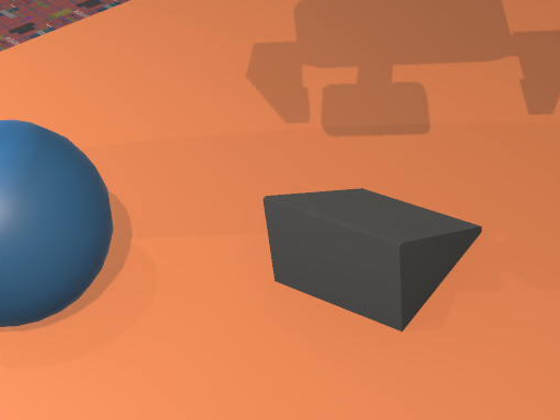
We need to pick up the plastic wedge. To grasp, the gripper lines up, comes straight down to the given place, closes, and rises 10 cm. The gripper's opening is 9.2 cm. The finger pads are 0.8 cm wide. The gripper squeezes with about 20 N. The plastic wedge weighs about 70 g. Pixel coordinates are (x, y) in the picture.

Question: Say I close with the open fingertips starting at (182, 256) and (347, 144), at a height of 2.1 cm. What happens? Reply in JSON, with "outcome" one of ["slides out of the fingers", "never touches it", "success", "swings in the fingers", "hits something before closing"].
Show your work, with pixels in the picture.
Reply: Way in: clear.
Between the pads: nothing. They close 0.9 cm to the side of it.
Answer: {"outcome": "never touches it"}
